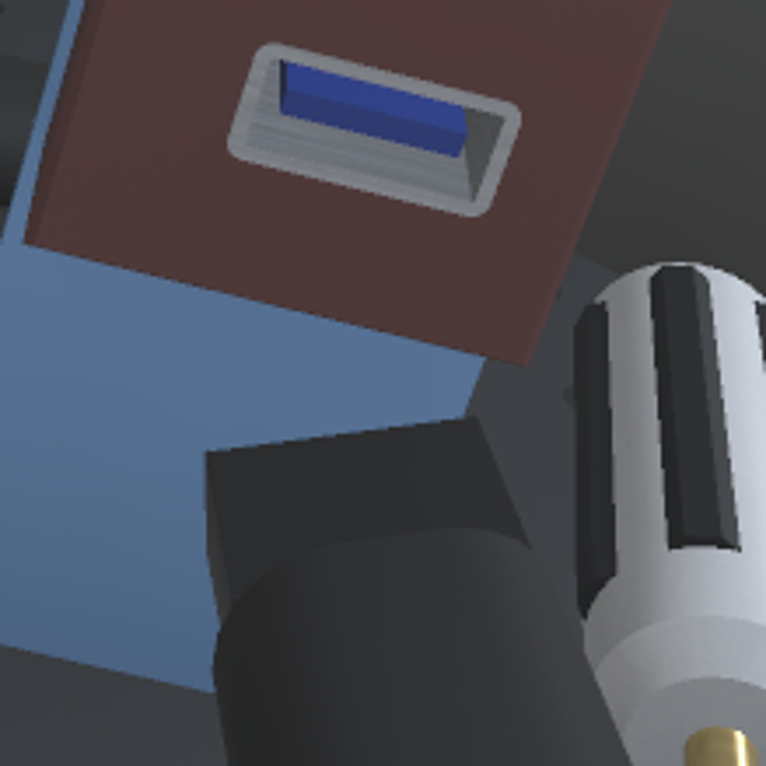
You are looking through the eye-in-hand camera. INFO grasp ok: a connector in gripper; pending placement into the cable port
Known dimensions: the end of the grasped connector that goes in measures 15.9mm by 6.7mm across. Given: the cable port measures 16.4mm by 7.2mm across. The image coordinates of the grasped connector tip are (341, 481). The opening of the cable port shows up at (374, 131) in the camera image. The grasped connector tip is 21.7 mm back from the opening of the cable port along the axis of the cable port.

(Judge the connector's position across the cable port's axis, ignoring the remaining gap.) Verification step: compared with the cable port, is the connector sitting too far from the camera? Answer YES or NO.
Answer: YES

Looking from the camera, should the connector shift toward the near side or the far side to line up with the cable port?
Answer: Near side

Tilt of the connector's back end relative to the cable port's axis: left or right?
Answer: Right

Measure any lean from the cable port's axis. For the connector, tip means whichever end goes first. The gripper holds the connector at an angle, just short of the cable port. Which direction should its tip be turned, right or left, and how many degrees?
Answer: Right, 11 degrees

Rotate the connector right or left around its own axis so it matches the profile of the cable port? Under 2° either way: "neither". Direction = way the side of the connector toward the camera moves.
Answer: Right

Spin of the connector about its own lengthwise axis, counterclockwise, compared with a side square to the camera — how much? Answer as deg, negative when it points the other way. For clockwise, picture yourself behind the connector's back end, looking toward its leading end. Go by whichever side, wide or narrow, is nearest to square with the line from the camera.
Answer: -14

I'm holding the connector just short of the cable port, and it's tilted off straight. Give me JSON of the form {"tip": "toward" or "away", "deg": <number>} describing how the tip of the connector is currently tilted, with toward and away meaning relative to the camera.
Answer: {"tip": "away", "deg": 4}

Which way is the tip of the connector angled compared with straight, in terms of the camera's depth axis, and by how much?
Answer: Away from the camera, 4°
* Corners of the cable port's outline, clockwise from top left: (271, 56), (506, 116), (473, 203), (242, 145)
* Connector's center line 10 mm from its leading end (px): (381, 616)
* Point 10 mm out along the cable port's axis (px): (380, 228)
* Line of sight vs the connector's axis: 41°
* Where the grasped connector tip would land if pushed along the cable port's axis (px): (334, 232)
